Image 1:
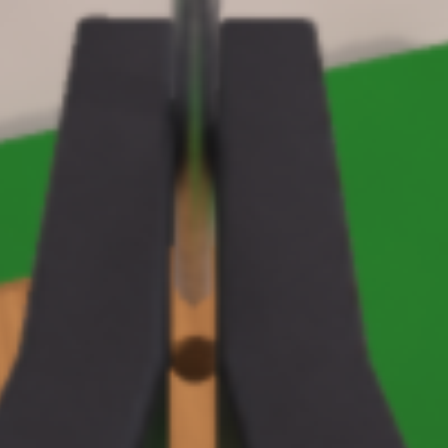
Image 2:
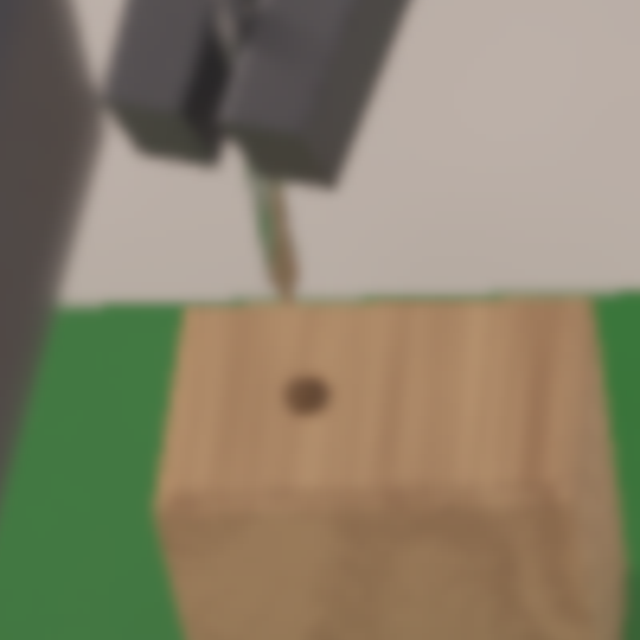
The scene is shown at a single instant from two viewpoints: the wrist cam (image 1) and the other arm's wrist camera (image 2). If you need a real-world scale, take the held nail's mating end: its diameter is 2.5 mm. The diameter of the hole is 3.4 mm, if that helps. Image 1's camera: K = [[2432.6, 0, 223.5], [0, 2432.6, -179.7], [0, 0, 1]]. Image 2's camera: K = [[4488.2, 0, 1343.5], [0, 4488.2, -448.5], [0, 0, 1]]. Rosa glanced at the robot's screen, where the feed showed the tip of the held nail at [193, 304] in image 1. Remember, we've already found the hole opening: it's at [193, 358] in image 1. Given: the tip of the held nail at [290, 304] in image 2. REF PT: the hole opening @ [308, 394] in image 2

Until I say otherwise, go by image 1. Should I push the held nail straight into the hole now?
Yes. It's lined up and straight, so slide it straight in.

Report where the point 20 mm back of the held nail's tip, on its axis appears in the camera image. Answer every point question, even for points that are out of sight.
[195, 186]

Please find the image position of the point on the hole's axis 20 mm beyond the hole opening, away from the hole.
[194, 253]

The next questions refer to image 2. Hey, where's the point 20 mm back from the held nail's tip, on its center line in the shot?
[252, 124]

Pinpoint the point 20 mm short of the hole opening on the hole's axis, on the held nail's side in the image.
[272, 223]

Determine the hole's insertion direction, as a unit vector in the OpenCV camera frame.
[-0.04, 0.72, 0.70]

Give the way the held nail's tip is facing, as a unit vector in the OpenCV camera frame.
[-0.04, 0.72, 0.70]

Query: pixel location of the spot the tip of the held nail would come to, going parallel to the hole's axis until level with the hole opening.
[308, 394]

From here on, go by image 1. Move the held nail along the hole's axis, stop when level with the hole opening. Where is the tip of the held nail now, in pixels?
[193, 358]
